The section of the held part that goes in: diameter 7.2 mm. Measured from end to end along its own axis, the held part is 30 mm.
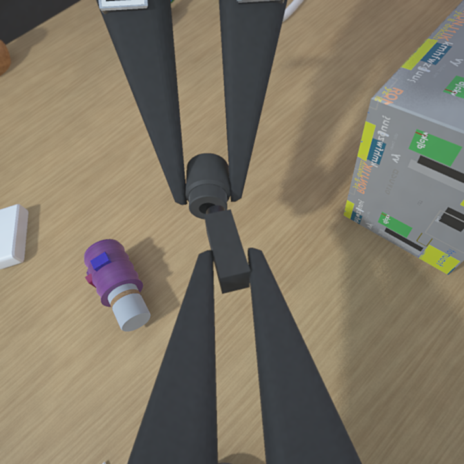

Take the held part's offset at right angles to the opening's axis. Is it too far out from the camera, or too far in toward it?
Too far in toward the camera, 9.7 mm.

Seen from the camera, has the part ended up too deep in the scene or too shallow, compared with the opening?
Too shallow

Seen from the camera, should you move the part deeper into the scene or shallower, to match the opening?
Deeper

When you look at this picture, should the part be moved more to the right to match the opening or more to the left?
left

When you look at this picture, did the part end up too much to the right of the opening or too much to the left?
right

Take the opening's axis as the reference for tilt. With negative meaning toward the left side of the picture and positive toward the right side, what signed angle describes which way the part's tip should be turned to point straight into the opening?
+11°
